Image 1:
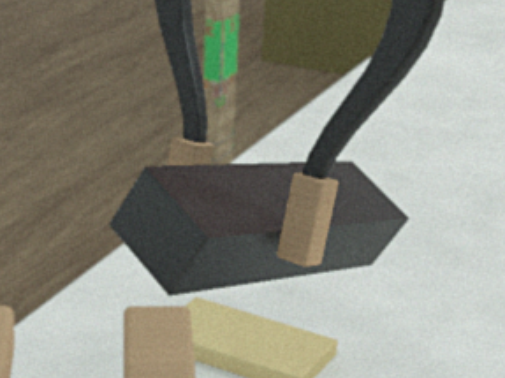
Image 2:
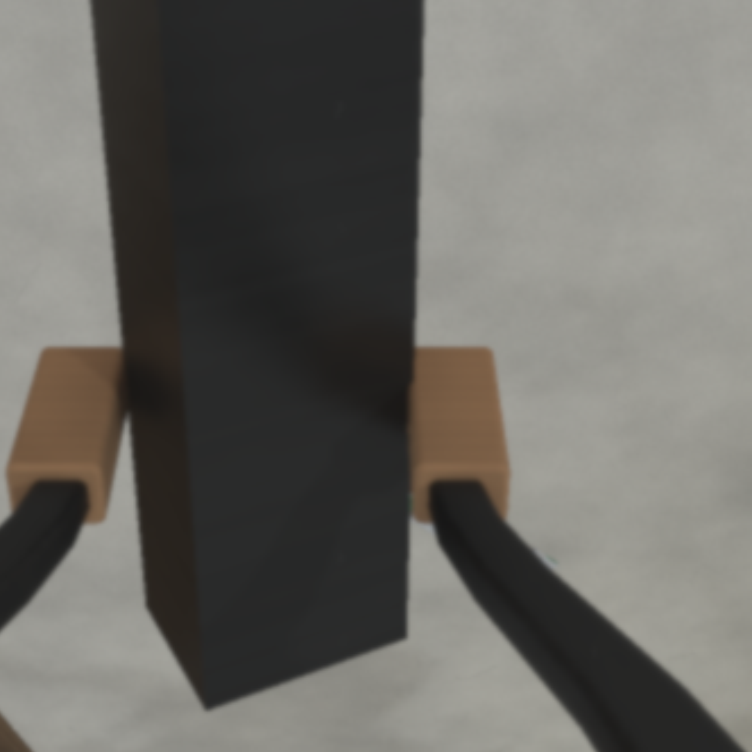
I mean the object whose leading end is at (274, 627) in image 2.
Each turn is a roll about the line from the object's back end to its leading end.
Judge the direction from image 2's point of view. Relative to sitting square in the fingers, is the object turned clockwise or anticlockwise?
anticlockwise

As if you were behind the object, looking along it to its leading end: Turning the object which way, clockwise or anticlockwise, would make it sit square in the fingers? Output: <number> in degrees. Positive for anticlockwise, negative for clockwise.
-27
